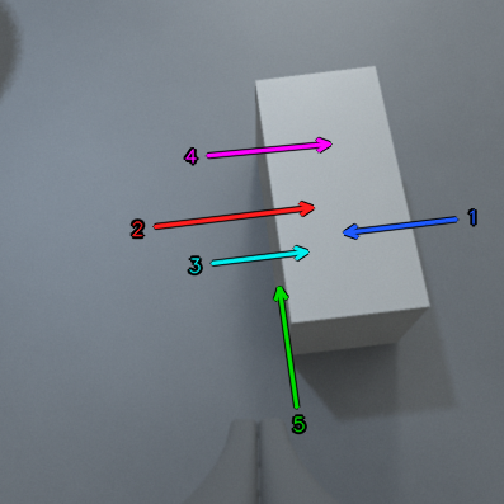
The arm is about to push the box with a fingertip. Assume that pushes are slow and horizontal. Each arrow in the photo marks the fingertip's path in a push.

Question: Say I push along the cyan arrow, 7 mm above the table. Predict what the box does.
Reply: It slides, and turns counterclockwise by about 25° (seen from above).
